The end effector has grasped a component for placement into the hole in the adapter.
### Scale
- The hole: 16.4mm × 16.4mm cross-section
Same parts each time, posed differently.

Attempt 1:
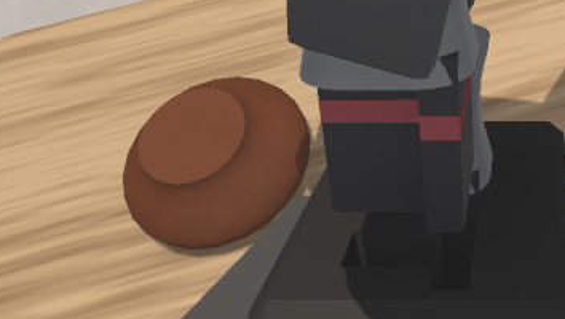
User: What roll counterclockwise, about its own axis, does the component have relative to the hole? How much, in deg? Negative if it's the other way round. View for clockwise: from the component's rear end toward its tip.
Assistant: 0

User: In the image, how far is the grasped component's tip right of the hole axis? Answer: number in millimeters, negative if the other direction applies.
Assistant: 0

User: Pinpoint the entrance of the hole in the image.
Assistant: (410, 248)

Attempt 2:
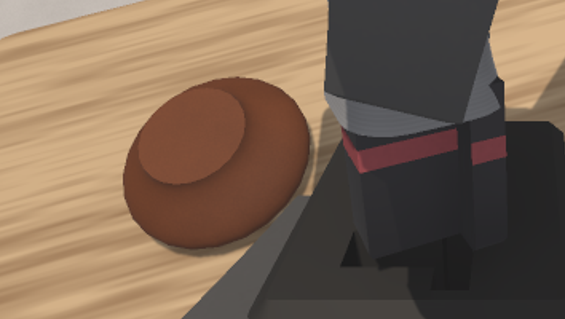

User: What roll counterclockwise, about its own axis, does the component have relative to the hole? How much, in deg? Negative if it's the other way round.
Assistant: 27

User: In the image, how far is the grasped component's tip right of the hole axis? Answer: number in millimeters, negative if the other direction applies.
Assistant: 2

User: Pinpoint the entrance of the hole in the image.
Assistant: (410, 248)

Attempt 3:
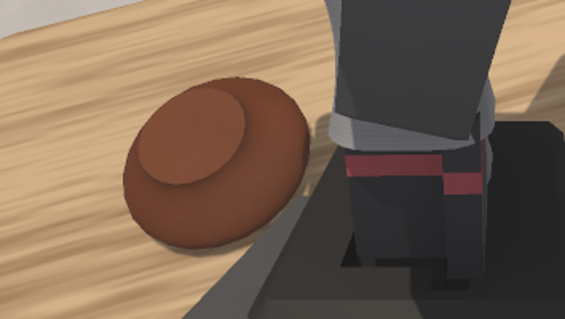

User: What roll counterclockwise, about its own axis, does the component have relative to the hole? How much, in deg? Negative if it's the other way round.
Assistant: 1

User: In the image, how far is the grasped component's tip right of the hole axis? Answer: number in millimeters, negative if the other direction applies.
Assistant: 2

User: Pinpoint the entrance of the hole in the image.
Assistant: (410, 248)

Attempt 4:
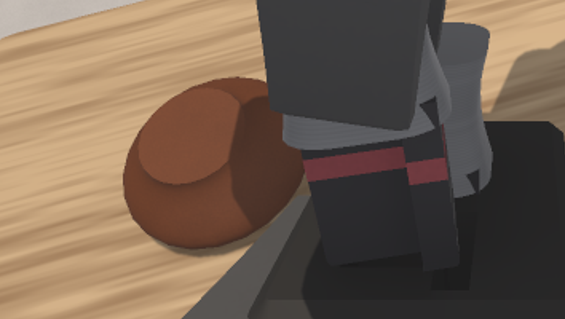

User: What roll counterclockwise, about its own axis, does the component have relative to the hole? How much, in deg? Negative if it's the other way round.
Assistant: 8

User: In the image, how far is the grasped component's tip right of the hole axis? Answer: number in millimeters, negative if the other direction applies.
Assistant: -2

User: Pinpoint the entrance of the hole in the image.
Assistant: (410, 248)

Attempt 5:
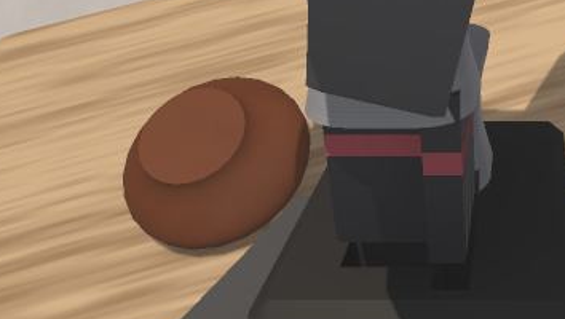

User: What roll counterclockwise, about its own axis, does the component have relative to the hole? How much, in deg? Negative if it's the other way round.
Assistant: 0

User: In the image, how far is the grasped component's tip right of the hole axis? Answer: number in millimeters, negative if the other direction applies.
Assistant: 0

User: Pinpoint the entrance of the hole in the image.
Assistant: (410, 248)

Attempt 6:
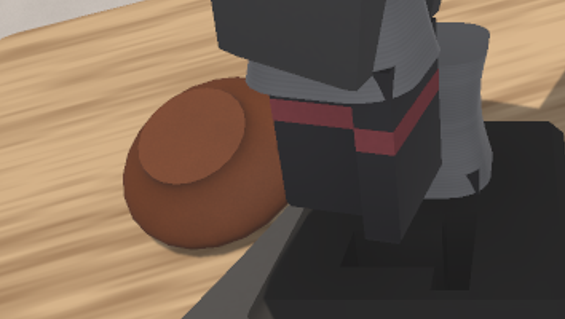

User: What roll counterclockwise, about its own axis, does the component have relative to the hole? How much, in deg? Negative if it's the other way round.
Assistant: -10

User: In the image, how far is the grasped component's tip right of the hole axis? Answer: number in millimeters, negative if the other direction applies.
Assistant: -5

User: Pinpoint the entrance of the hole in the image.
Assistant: (410, 248)

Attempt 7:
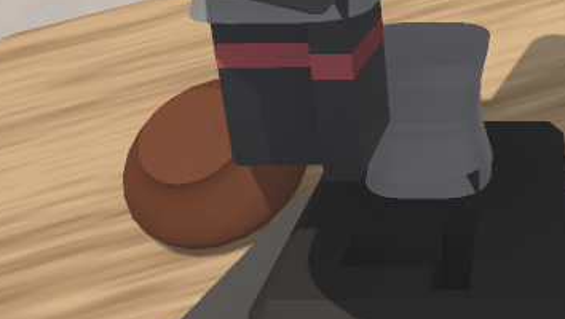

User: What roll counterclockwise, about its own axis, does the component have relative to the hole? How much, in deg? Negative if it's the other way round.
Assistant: 0

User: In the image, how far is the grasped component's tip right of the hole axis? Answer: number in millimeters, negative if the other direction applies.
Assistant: -11

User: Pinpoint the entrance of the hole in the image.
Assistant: (410, 248)
